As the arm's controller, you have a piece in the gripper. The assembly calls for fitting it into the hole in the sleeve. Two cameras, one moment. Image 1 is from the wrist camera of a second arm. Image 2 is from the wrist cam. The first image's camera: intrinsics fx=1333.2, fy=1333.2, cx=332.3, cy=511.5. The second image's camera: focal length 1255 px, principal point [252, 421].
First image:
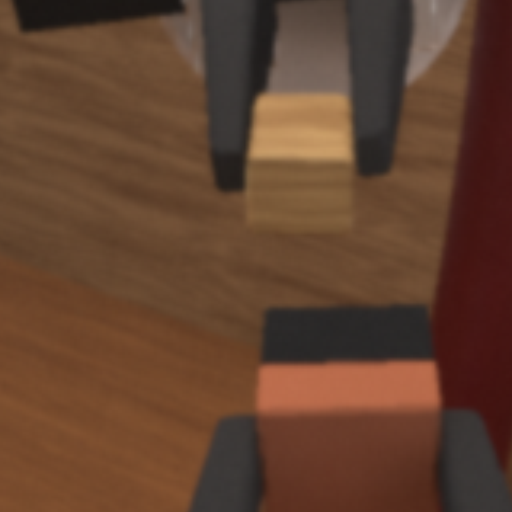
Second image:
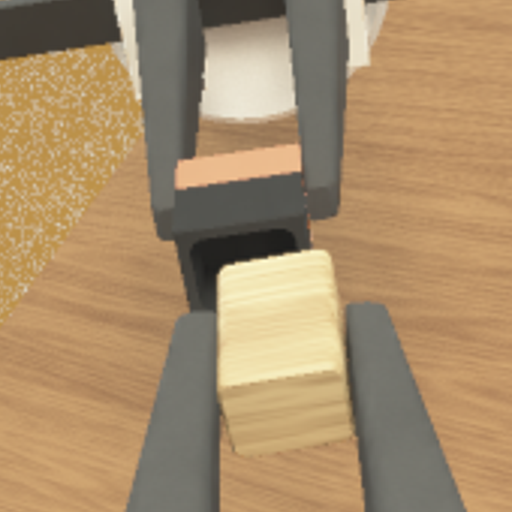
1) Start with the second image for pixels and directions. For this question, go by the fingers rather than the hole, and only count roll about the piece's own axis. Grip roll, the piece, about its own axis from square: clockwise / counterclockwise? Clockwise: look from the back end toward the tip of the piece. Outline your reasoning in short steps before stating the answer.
Across its tip, its midline runs from [228, 302] to [332, 283]
Square in the fingers, that would run from [227, 296] to [333, 289]
So it's rolled about 8° counterclockwise
Answer: counterclockwise
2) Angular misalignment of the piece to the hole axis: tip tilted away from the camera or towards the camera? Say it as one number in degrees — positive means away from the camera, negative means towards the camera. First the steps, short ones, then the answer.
Tip at [280, 292]
20 mm back along its center line: [285, 379]
If it were straight, that would be at [285, 378]
The difference has a component of 1.6 px away from the camera
At about 6.52 px/mm, that's 1.6 / 6.52 = 0.2 mm
Its back end leans asin(0.2 / 20) = 1° that way, so its tip points towards the camera
Answer: -1
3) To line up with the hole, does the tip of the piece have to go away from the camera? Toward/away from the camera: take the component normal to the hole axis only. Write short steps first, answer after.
The second image: tip at [280, 292], hole at [247, 270]
The first image: tip at [300, 197], hole at [347, 363]
Let g be the gap along the axis, d the offset away from the second image's camera, and s the offset to the right in the second image
s ≈ 4.8 mm
In the second image it looks 3.1 mm out along the axis: 0.51 g + 0.86 d - 0.02 s = 3.1
In the first image it looks 24.1 mm out along the axis: 0.51 g - 0.86 d - 0.1 s = 24.1
Solving: g = 27.2 mm, d = -12.4 mm
Answer: yes
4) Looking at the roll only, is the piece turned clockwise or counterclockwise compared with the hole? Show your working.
Across its tip, its midline runs from [228, 302] to [332, 283]
Matched to the hole, that would run from [228, 299] to [332, 285]
So it's rolled about 3° counterclockwise
Answer: counterclockwise
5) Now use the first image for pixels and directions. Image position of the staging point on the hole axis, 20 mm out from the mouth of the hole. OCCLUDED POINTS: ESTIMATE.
[345, 293]
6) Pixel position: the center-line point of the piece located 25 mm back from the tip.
[303, 135]
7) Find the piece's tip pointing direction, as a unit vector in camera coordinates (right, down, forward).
[0.00, 0.59, -0.81]
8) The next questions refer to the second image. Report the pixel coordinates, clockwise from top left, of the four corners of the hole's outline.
[187, 241], [294, 226], [305, 299], [202, 313]
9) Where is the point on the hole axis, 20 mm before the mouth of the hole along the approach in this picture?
[248, 340]
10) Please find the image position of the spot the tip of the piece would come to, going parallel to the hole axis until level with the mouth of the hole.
[275, 199]
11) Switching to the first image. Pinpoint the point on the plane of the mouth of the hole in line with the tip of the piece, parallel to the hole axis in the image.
[296, 284]
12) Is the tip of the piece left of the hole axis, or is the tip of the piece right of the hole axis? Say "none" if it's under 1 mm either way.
left
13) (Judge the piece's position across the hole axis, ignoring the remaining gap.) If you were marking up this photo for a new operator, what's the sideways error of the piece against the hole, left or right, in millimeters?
Left, 6.7 mm
